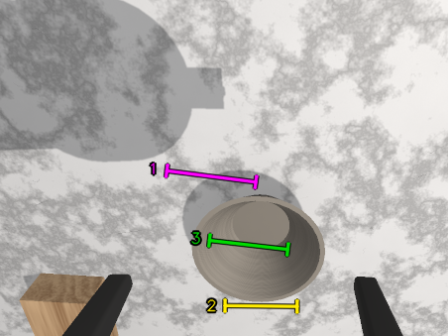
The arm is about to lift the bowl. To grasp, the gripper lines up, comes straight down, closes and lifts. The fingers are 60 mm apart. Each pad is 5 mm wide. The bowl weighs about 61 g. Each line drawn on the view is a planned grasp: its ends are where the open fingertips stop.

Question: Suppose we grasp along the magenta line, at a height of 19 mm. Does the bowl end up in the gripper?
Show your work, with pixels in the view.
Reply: Open fingertips: (166, 170) and (255, 182)
Way in: a finger hits the bowl at (254, 200).
Answer: No
